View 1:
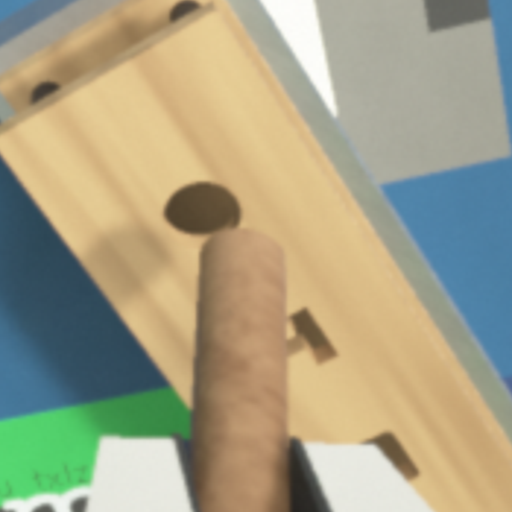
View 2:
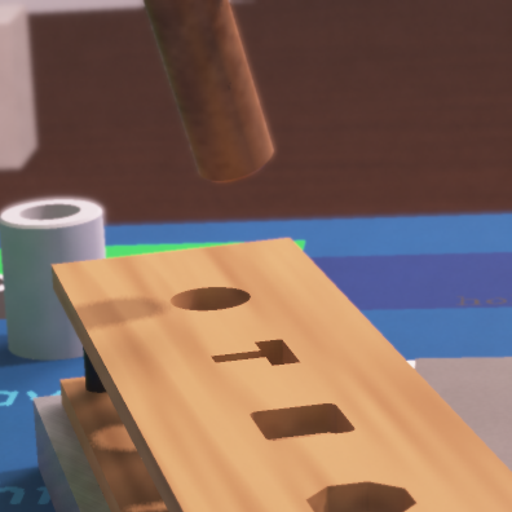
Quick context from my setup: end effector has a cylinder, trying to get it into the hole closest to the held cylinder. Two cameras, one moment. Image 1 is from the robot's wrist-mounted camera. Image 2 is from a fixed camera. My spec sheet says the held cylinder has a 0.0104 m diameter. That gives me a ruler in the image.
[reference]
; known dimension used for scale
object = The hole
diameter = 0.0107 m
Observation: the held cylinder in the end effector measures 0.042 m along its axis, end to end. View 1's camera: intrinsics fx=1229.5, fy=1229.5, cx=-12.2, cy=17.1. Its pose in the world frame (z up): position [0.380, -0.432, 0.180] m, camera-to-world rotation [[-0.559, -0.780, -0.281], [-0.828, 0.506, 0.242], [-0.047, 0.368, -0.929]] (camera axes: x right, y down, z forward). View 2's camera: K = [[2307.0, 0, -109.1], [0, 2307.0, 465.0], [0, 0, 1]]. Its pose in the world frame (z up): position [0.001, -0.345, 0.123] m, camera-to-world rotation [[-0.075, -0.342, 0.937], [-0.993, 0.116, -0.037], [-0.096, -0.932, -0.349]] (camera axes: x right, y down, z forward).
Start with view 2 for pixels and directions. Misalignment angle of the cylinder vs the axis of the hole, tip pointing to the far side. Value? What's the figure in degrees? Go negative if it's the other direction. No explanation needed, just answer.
13

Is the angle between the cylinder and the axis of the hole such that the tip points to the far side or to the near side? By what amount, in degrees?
13° to the far side
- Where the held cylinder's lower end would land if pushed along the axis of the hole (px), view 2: [242, 289]
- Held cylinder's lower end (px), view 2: [237, 165]

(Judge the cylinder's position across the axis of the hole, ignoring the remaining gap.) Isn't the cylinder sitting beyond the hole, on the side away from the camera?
Yes

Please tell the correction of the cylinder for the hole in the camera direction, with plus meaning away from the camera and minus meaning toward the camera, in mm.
-4 mm
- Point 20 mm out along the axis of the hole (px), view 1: [220, 300]
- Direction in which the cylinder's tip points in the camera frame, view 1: [0.17, -0.61, 0.77]
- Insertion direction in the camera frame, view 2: [0.10, 0.93, 0.35]
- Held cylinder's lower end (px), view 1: [242, 253]
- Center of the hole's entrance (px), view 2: [210, 298]
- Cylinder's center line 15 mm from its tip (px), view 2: [205, 65]
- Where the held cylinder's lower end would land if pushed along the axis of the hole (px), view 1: [224, 184]

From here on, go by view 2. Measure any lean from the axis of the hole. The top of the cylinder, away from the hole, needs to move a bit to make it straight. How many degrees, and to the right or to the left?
13° to the right
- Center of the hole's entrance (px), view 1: [202, 215]
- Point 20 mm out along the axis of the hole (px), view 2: [202, 152]
